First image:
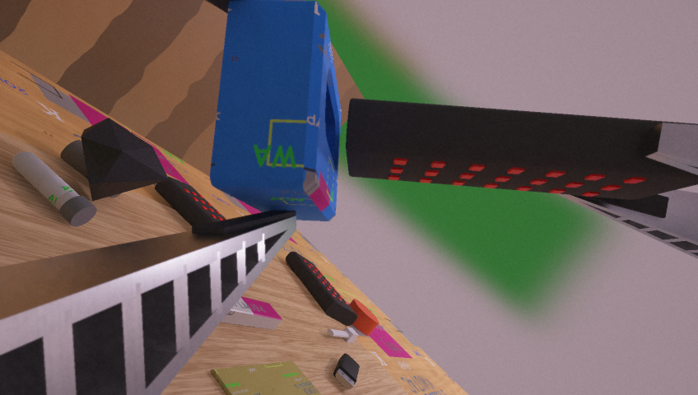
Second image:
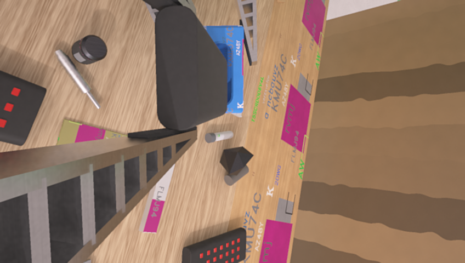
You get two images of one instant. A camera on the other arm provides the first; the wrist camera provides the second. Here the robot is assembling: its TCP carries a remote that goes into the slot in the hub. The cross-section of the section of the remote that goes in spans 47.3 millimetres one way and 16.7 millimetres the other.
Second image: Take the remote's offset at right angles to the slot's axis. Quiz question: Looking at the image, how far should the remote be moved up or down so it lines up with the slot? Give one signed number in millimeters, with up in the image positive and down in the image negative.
+10 mm
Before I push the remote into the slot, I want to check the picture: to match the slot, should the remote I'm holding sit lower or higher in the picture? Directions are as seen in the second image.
higher
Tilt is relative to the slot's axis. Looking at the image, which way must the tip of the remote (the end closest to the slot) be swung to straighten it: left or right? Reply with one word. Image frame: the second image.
left
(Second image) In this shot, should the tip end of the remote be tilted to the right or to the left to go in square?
It should be tilted to the left.
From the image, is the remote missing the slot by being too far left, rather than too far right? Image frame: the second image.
Yes
